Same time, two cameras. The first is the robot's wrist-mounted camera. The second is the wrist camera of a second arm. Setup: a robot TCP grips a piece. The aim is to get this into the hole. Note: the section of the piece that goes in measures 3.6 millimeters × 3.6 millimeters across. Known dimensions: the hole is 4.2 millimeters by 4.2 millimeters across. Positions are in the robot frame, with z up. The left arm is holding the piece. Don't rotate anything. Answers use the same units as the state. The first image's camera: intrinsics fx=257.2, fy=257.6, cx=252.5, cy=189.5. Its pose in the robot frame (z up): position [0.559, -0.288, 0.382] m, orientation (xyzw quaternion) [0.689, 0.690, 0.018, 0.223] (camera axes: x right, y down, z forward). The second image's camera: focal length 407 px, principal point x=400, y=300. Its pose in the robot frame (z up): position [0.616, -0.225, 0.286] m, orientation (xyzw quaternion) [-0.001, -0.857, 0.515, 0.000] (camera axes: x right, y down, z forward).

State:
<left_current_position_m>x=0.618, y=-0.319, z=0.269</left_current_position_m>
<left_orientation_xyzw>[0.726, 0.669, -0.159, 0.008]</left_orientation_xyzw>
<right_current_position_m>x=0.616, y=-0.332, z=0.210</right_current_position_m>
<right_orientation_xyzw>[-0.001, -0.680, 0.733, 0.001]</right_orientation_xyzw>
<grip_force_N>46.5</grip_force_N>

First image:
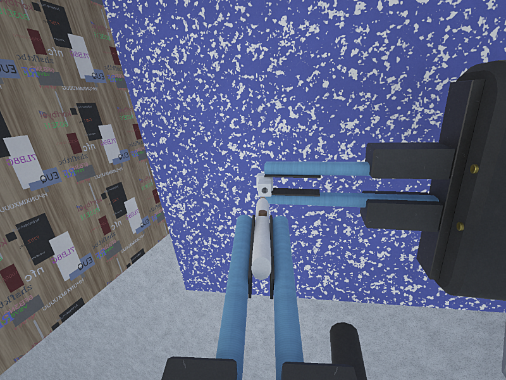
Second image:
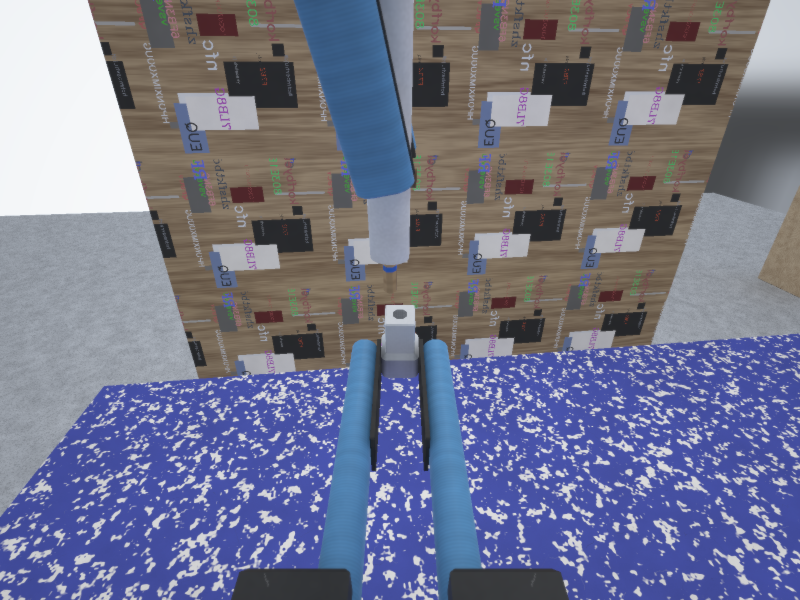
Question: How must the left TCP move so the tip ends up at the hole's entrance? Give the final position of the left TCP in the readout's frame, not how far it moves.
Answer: x=0.615, y=-0.320, z=0.261
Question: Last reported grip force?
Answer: 46.5 N
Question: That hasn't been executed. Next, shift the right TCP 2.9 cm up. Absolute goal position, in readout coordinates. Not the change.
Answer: x=0.616, y=-0.332, z=0.239
